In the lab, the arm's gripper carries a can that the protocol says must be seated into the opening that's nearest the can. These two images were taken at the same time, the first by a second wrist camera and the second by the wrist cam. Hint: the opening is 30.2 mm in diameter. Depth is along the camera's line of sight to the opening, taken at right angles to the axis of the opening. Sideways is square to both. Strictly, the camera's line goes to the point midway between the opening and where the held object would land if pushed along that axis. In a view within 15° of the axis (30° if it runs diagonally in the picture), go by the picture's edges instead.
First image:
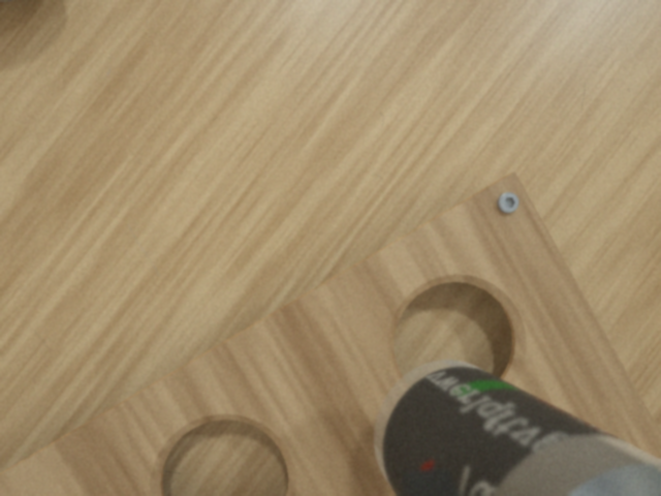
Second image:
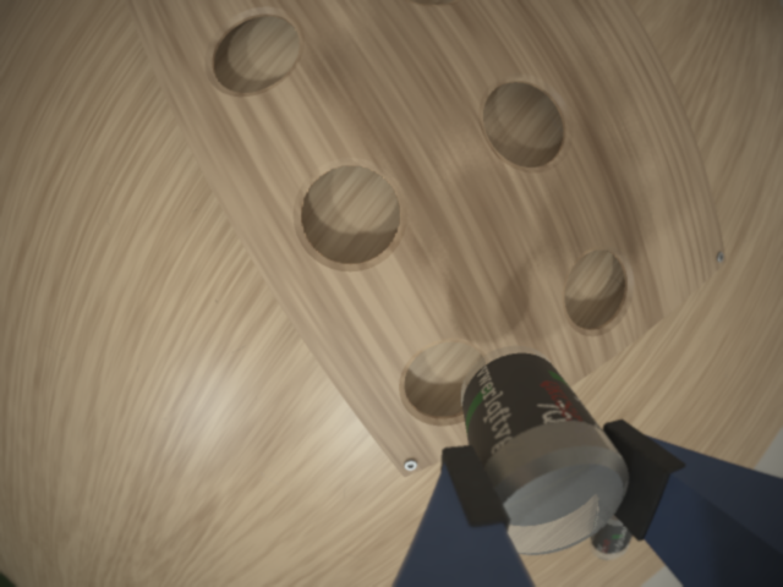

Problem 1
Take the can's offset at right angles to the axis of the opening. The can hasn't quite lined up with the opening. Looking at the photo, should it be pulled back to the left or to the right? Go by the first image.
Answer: It should be pulled back to the right.

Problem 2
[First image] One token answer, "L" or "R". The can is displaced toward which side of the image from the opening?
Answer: L

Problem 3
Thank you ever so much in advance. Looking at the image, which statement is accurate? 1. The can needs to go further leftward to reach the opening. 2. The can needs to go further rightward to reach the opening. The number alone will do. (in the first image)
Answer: 2

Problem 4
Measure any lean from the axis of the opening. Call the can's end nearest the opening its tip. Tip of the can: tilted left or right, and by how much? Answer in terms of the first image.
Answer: Left by 9°

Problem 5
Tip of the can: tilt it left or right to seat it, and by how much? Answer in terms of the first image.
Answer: Right by 9°

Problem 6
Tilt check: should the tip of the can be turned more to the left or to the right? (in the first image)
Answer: right

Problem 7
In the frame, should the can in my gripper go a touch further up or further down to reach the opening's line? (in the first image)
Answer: up

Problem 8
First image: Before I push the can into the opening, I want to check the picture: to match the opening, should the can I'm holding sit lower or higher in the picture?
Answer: higher

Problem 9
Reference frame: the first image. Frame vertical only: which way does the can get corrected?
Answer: Toward the top
